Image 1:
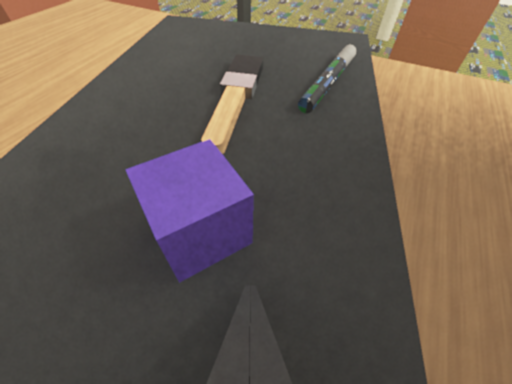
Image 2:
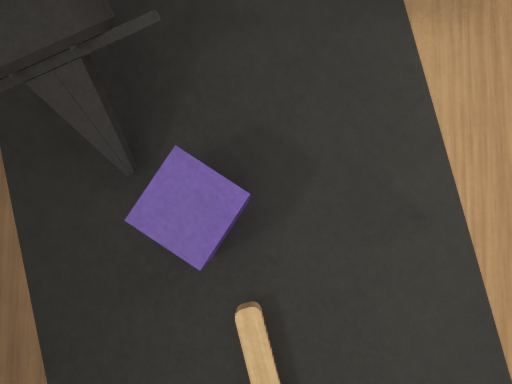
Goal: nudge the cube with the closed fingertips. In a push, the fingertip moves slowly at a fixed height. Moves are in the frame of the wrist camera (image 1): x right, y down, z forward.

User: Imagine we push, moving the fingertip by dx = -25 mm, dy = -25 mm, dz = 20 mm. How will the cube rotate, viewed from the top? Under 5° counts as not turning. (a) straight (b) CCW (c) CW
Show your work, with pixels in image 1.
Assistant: The push goes from (250, 296) to (210, 243).
In image 1, it goes mostly up.
The center of mass is at (194, 209). Projected to the push's height, it's at (199, 227).
The push's line passes through the center of mass.
Pushing up, through the center of mass, slides it with almost no turn.
Answer: a
